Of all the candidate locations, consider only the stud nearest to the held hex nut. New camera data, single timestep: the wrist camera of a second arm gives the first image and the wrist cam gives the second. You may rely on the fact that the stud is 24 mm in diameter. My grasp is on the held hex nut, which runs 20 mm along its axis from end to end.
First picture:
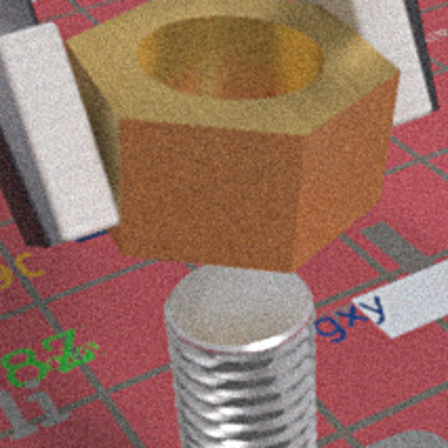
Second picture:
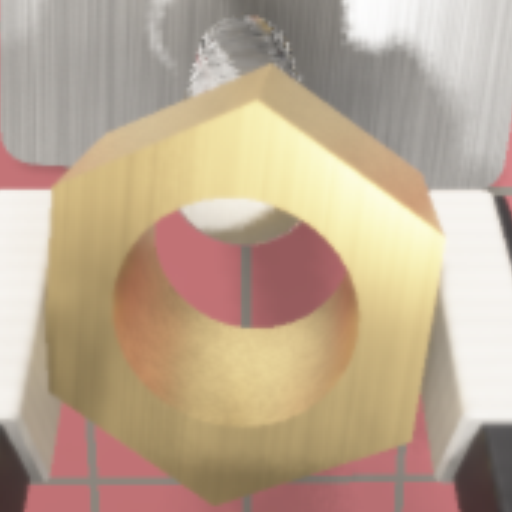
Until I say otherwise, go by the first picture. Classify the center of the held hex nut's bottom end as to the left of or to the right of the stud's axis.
left
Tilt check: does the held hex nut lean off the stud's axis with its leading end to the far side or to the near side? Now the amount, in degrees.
1° to the near side
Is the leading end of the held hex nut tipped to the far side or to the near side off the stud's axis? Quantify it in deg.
1° to the near side
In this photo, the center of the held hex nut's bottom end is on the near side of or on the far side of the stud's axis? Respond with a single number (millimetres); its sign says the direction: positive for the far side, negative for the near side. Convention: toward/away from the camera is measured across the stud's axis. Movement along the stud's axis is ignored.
0
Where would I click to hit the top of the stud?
[238, 299]
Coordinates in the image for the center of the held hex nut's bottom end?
[224, 188]
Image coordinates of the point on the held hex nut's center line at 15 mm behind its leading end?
[228, 92]
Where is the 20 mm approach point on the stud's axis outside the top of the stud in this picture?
[230, 191]
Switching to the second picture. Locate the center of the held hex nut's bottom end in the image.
[252, 237]
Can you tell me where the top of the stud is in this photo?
[244, 177]
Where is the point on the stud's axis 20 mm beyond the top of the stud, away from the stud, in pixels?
[244, 233]
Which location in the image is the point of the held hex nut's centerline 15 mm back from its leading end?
[239, 291]
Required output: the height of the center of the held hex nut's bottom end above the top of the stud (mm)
21
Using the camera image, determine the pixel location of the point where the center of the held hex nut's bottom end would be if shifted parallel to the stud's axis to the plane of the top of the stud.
[250, 178]
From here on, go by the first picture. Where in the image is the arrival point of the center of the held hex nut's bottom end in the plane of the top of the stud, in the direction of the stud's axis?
[232, 301]
